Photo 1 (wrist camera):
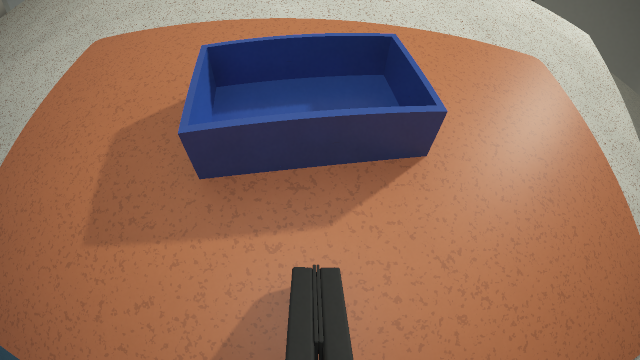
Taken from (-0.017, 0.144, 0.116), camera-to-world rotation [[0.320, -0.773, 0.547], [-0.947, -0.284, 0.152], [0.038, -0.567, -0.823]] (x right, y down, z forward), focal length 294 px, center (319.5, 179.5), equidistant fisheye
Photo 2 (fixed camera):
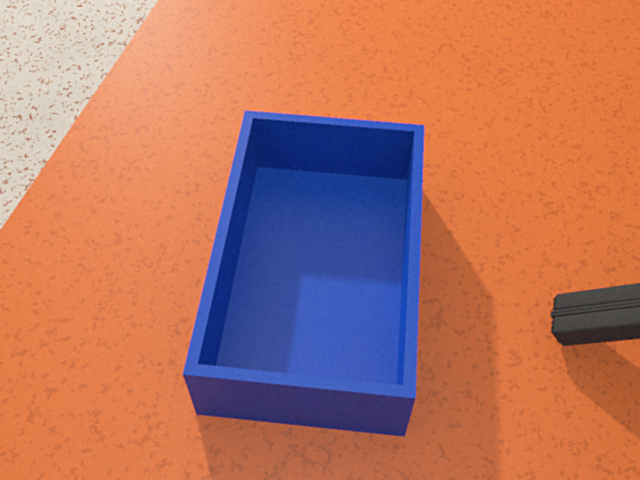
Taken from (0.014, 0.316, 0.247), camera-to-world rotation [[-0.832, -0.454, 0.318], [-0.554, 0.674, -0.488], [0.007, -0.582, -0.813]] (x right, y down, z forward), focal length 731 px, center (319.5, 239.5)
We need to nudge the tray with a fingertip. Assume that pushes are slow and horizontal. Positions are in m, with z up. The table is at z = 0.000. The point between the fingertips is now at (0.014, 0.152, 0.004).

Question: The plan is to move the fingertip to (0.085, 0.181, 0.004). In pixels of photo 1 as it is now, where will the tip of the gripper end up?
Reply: (307, 130)

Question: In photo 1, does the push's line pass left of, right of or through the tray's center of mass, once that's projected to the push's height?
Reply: Through it

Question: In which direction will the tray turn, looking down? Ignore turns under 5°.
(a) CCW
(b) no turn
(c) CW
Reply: b

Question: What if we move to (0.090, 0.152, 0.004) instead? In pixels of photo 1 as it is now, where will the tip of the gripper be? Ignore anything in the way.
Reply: (363, 138)
